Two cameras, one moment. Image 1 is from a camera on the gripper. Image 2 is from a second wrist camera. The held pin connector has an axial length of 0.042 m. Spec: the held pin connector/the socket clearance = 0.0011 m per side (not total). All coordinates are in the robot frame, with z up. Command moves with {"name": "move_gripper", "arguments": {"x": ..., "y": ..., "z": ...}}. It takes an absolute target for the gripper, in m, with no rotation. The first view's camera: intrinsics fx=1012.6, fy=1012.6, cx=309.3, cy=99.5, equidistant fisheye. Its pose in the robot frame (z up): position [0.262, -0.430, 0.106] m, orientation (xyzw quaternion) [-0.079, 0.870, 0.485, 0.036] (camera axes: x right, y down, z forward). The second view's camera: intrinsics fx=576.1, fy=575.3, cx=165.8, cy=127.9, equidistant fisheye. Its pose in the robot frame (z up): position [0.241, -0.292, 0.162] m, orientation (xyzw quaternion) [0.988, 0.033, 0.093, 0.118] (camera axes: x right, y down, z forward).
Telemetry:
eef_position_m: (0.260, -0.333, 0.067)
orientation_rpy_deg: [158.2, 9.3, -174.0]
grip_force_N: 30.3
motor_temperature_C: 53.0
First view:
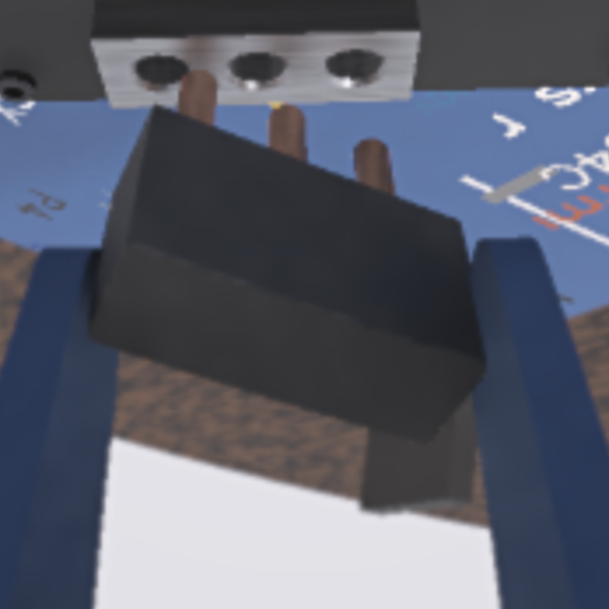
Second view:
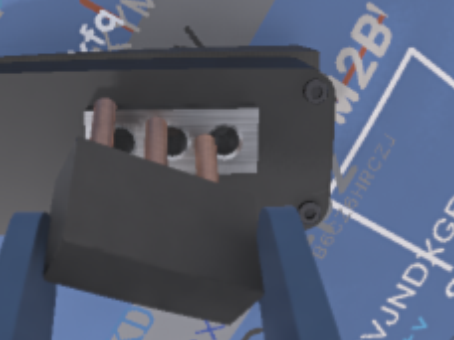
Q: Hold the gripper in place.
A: {"name": "move_gripper", "arguments": {"x": 0.260, "y": -0.333, "z": 0.067}}

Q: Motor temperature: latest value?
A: 53.0 C
